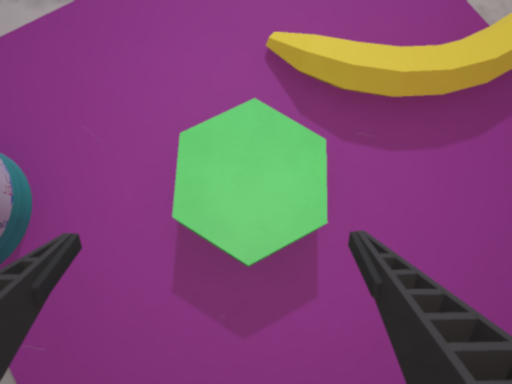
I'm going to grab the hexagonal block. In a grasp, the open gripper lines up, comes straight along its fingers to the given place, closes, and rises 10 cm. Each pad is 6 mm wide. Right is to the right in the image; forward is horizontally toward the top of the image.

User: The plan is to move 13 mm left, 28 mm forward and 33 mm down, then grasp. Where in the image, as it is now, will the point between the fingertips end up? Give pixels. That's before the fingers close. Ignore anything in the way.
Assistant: (195, 185)

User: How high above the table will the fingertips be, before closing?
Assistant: 12 mm

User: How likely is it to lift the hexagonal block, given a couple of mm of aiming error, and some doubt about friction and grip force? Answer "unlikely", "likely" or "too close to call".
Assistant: unlikely
